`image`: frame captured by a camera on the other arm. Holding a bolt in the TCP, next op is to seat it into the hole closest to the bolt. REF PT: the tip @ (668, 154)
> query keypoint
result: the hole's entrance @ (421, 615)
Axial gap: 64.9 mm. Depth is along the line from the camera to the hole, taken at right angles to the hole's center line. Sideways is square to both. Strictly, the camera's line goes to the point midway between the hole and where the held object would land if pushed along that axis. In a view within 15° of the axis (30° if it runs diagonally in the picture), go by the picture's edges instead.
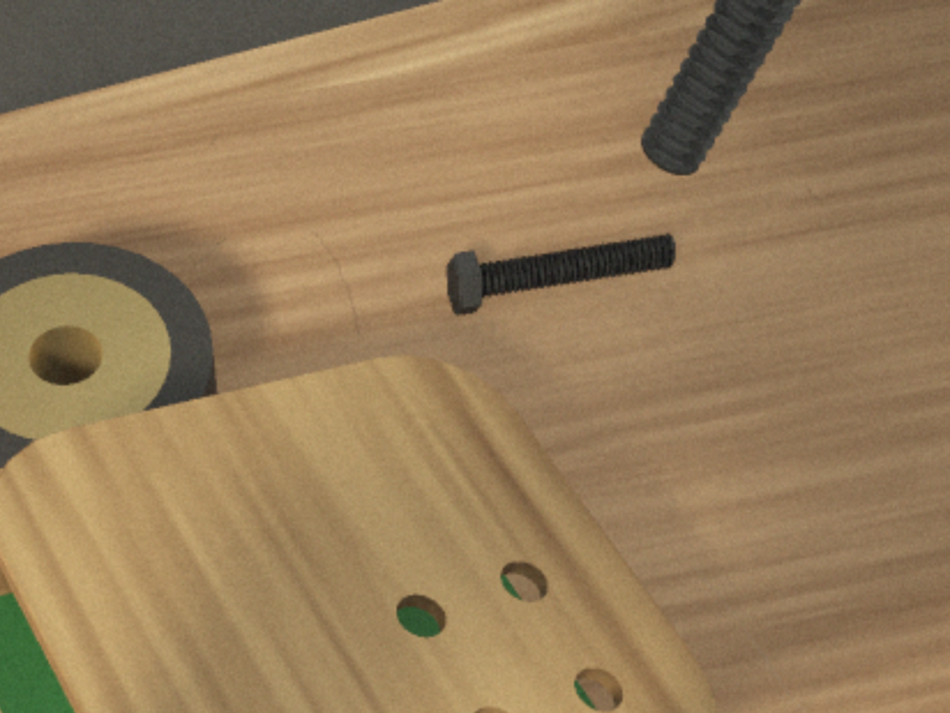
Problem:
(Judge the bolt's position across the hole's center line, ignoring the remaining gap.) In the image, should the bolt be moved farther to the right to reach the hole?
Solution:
No
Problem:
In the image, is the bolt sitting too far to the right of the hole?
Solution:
Yes
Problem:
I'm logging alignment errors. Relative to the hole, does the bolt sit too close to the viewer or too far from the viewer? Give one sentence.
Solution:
It sits too far from the viewer.
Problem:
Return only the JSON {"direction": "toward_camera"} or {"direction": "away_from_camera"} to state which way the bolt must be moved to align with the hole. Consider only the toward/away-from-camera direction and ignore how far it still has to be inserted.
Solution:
{"direction": "toward_camera"}
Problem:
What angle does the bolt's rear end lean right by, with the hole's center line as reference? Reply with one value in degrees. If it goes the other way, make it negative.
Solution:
3.2
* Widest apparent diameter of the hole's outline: 52 px
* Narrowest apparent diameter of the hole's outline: 40 px
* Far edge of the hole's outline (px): (430, 598)
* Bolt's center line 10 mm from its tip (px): (733, 42)
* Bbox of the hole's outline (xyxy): [396, 594, 446, 637]
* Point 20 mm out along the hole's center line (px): (471, 514)
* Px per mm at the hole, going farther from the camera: 5.8
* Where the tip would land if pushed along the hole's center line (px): (439, 602)
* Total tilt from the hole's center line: 3.3°
